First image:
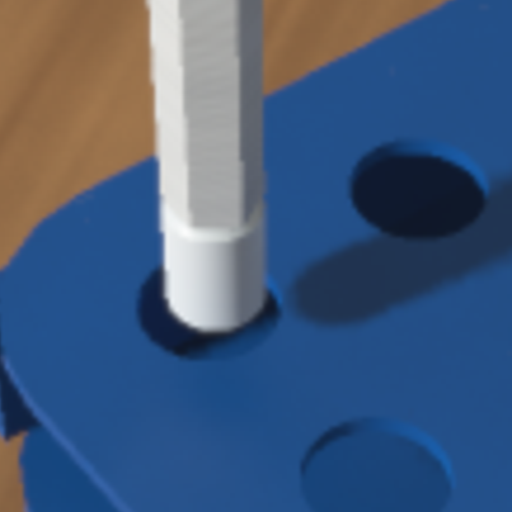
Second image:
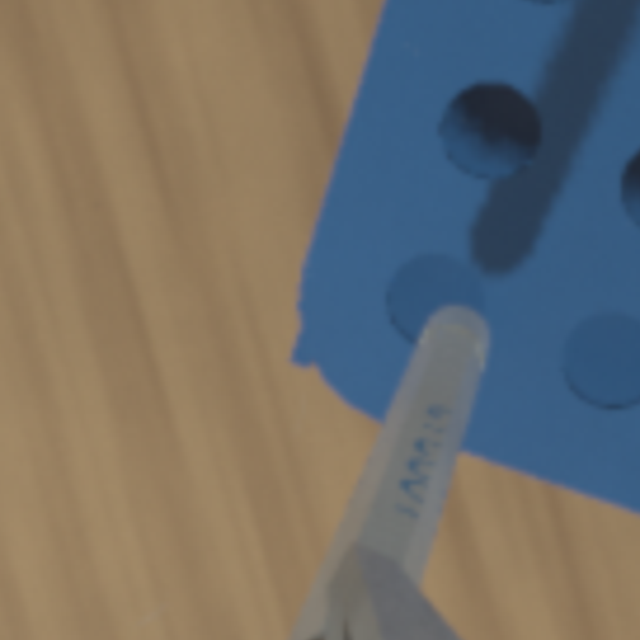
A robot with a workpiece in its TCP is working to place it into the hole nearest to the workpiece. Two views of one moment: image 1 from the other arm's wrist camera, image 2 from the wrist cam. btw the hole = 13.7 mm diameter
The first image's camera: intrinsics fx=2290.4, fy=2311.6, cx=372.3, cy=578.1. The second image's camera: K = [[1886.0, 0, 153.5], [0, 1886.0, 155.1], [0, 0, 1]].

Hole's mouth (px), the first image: [209, 305]
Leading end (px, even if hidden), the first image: [216, 300]
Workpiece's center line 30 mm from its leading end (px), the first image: [207, 45]
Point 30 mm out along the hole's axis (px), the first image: [199, 61]
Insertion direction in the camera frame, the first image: [-0.03, 0.58, 0.82]
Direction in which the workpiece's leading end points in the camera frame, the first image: [-0.03, 0.58, 0.82]
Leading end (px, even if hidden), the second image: [457, 336]
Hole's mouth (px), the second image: [435, 301]
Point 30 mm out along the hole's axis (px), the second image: [412, 352]
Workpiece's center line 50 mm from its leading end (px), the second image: [420, 439]
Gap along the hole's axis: 6 mm
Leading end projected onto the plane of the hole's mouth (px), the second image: [461, 326]
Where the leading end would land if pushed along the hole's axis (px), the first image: [218, 344]

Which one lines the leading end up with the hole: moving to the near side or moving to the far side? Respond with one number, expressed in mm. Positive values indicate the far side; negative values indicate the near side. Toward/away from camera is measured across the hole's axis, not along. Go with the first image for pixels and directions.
5

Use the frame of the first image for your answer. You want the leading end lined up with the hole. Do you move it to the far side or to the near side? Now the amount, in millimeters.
Far side, 5 mm
